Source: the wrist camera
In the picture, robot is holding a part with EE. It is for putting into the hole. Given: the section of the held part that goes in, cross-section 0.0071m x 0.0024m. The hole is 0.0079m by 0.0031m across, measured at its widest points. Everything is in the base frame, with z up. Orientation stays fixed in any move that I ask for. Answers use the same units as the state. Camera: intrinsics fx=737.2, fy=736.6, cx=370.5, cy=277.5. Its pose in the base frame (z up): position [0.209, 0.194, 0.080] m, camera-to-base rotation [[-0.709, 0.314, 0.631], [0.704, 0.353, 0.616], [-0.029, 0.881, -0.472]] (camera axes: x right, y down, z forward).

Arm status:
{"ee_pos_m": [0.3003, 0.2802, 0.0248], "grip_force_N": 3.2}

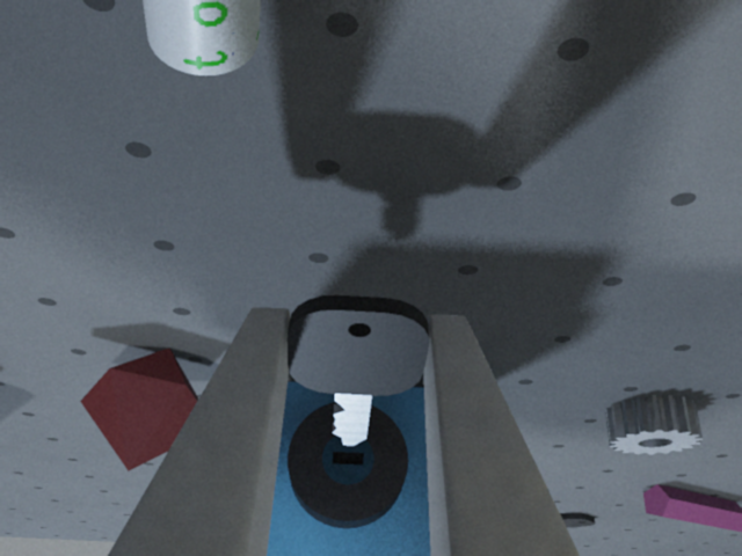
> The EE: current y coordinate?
0.2802

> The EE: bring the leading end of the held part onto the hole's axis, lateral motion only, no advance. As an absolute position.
[0.3001, 0.2804, 0.0207]

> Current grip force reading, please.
3.2 N
